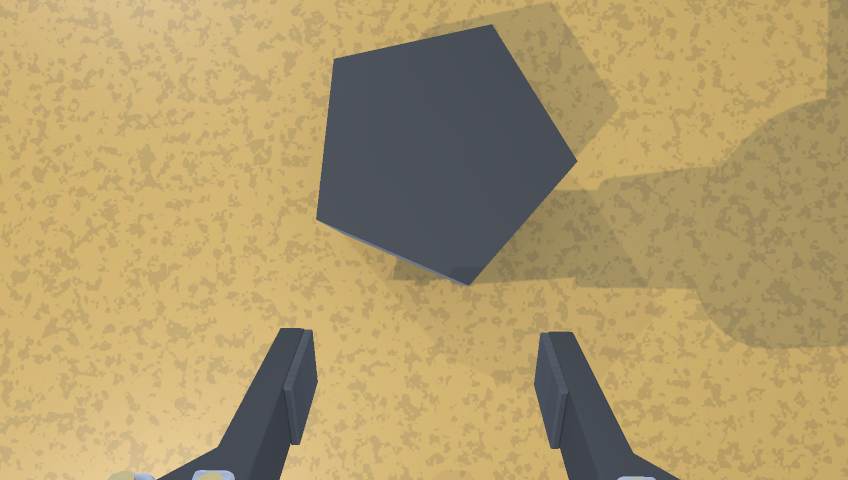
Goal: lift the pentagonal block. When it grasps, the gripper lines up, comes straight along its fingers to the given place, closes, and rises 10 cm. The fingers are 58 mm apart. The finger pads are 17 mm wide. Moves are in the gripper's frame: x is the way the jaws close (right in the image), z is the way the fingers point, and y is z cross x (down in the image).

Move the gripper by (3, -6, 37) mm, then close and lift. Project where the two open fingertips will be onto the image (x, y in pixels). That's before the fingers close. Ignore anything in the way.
(346, 267) and (526, 269)

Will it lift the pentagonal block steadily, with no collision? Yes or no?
No
